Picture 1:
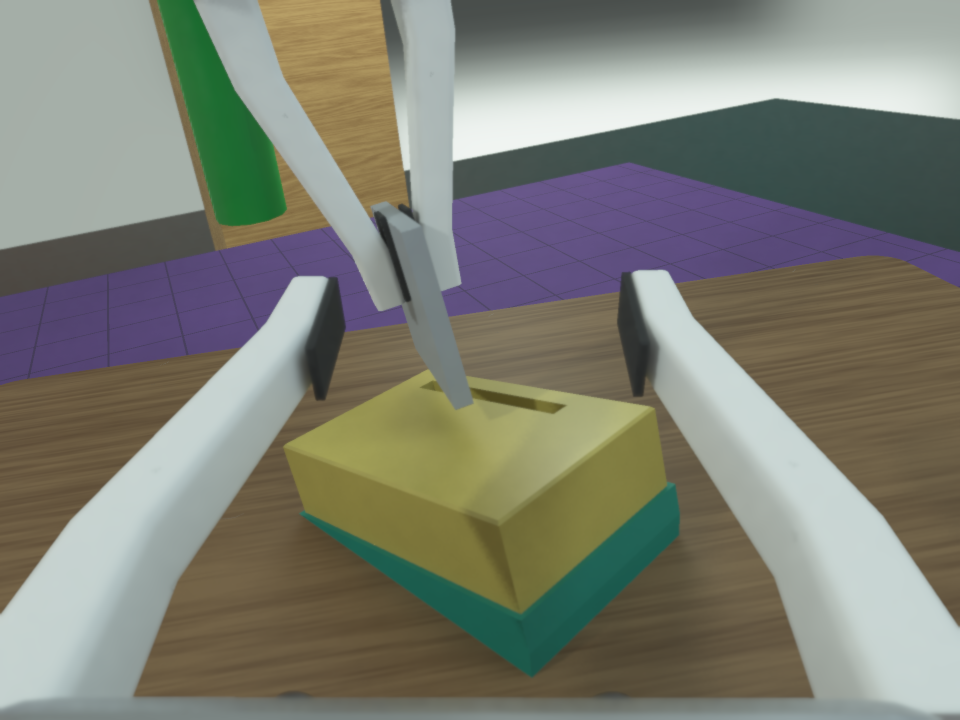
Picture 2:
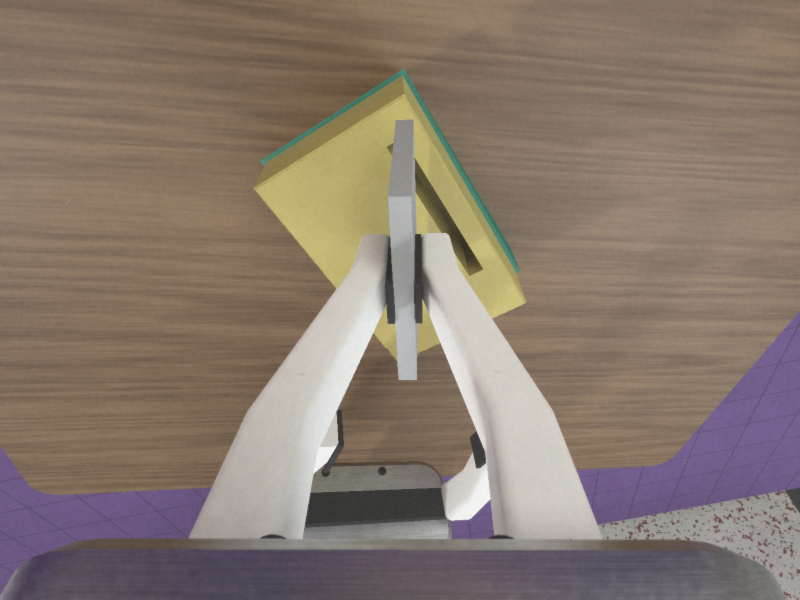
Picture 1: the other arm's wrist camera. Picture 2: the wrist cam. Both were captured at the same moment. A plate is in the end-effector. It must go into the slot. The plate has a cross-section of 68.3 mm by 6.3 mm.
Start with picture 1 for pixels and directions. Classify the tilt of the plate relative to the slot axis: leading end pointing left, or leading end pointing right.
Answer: Right
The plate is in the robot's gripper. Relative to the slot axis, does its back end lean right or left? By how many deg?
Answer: Left, 2°
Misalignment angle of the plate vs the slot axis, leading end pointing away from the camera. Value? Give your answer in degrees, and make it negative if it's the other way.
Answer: 2
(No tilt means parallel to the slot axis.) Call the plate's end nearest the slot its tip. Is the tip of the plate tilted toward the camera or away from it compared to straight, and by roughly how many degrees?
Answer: Away from the camera, 2°
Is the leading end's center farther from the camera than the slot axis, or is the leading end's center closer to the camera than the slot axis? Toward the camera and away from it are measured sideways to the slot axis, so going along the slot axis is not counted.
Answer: Farther
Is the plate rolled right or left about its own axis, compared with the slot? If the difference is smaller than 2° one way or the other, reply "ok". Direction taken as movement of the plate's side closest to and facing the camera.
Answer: Left
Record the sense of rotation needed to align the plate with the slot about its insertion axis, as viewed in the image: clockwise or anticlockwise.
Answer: anticlockwise
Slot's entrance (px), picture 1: (486, 395)
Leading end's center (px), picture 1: (441, 373)
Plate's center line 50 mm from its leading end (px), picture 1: (400, 239)
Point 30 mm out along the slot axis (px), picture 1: (467, 316)
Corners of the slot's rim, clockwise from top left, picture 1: (419, 387), (432, 380), (567, 405), (553, 414)
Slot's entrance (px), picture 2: (438, 212)
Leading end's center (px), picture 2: (407, 207)
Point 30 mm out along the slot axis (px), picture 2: (444, 249)
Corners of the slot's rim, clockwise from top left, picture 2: (386, 147), (402, 137), (483, 269), (469, 276)
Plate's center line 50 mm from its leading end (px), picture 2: (404, 283)
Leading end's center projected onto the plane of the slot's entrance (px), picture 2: (407, 196)
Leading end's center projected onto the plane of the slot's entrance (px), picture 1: (448, 399)
